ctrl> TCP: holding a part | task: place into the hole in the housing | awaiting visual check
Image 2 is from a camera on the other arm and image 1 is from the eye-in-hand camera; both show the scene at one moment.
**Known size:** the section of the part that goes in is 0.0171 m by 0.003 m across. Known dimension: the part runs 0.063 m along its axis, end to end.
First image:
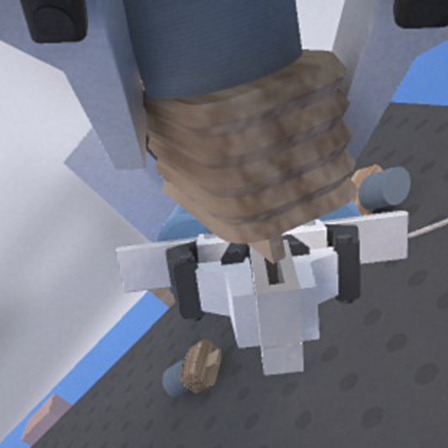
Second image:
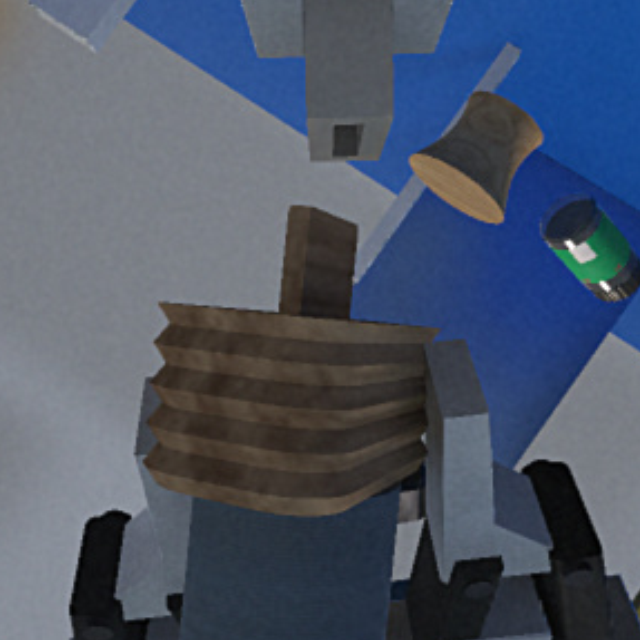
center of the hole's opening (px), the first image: (272, 264)
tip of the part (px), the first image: (260, 247)
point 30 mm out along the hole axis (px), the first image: (263, 129)
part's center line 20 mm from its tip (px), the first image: (239, 154)
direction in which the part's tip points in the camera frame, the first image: [0.25, 0.76, 0.60]
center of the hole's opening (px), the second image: (347, 142)
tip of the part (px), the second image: (326, 215)
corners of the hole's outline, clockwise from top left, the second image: (334, 124), (364, 124), (357, 156), (332, 157)
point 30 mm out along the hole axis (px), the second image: (352, 383)
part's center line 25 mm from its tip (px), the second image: (307, 402)
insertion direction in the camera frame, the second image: [-0.02, -1.00, -0.02]
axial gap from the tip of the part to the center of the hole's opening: 8.2 mm
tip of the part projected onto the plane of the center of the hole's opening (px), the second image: (325, 153)
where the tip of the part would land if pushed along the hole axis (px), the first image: (263, 280)

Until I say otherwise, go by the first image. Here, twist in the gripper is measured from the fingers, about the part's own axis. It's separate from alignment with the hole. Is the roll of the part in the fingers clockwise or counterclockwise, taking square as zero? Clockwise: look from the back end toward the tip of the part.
counterclockwise

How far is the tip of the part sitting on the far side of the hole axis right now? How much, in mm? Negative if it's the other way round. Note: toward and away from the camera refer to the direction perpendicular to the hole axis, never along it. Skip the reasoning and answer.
-6.6

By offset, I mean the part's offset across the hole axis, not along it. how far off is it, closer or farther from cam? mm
closer, 6.6 mm

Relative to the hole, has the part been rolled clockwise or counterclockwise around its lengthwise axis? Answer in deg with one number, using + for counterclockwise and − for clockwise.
23

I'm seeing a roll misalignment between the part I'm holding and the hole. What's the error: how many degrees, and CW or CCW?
23° CCW

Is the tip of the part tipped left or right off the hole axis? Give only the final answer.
right

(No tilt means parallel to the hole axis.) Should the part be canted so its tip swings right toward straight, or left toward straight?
Left

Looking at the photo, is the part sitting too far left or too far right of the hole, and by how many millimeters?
Too far left, 2.4 mm
